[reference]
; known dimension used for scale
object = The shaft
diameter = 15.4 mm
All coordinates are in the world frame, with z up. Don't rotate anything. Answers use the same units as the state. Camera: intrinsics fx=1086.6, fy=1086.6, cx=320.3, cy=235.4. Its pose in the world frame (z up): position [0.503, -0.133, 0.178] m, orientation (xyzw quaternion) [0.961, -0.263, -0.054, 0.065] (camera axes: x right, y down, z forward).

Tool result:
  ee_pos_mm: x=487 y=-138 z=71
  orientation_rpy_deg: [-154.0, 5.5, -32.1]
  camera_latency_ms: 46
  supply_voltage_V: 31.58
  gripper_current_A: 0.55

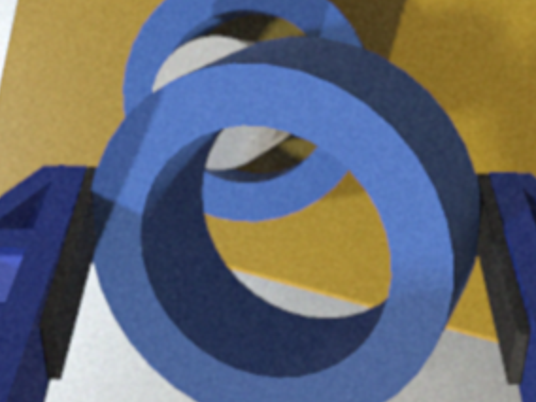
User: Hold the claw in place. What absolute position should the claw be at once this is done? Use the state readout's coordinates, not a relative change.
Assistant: x=487 y=-138 z=71
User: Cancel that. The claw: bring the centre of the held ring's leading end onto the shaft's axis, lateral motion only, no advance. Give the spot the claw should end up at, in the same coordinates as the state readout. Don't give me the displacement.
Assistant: x=481 y=-123 z=71
